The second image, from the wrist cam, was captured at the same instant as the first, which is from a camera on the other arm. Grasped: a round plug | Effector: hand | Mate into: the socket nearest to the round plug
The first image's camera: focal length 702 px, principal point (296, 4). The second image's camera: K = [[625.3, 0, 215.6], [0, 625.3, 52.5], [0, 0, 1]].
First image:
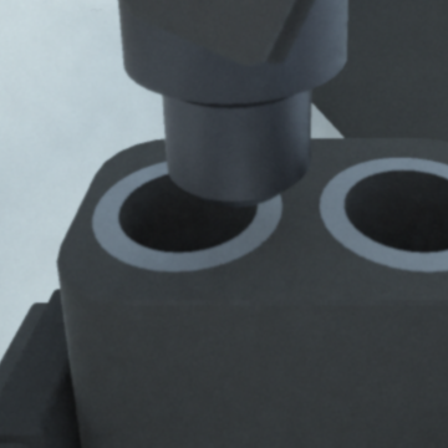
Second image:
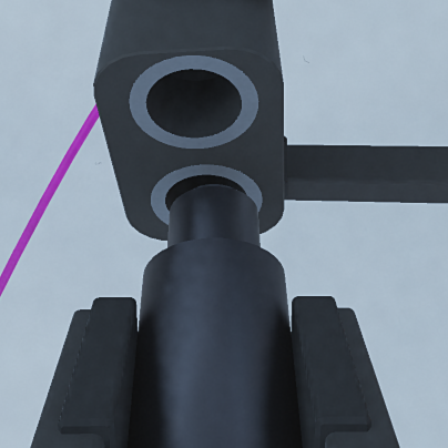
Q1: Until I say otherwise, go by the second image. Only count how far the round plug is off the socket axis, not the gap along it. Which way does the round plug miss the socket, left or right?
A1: right

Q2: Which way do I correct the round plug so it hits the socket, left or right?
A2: left

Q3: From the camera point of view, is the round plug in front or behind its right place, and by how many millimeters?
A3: In front, 5.9 mm

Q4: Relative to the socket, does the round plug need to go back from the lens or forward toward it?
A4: Back from the lens, 5.9 mm.
